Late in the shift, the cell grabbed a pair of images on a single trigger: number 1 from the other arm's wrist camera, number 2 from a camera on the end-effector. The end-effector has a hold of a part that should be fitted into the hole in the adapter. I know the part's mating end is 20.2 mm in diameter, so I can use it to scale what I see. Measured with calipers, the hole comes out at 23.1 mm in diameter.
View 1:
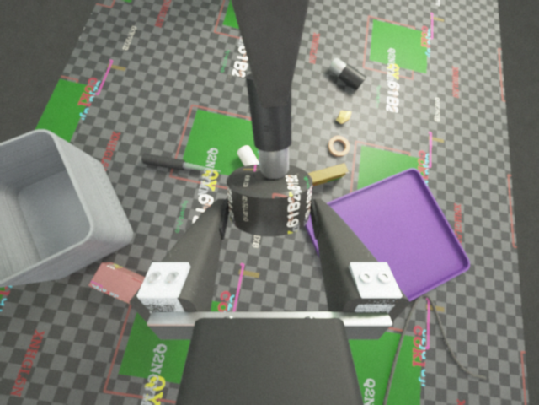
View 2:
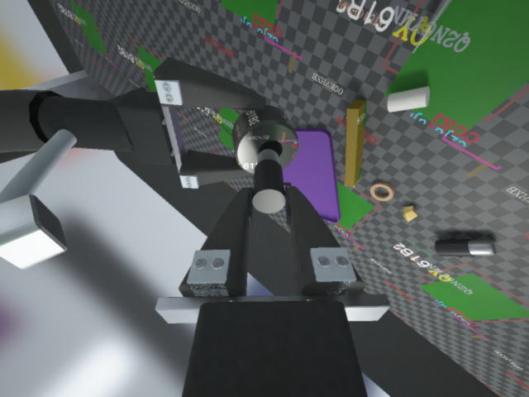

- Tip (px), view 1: (274,172)
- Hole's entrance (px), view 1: (268,174)
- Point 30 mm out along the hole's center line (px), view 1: (268,132)
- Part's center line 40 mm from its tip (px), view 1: (271,115)
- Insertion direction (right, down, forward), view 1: [0.00, 0.88, 0.48]
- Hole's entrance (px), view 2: (270,151)
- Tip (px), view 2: (267,157)
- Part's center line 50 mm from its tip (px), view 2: (268,191)
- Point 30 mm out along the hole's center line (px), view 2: (278,171)
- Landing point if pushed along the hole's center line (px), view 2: (267,155)
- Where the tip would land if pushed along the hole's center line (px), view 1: (274,175)

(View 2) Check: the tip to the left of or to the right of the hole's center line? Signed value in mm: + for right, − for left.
-4.4

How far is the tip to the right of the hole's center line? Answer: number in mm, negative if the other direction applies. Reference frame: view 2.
-4.4

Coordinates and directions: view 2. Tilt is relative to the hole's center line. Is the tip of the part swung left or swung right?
It's swung right.

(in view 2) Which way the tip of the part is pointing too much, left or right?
It points too much to the right.

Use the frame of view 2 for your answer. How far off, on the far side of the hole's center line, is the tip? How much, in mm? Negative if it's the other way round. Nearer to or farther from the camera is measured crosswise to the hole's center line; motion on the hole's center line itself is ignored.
3.2

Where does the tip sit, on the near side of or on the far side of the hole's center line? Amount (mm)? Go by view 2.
Far side, 3.2 mm

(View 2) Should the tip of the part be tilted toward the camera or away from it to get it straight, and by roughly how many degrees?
Toward the camera, 8°

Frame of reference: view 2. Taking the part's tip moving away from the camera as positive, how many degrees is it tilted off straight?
8°

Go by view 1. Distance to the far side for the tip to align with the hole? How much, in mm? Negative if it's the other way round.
2.8

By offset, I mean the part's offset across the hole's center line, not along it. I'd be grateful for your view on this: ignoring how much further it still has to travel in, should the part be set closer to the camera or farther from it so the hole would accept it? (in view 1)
farther

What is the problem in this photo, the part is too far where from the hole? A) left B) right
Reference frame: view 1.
B
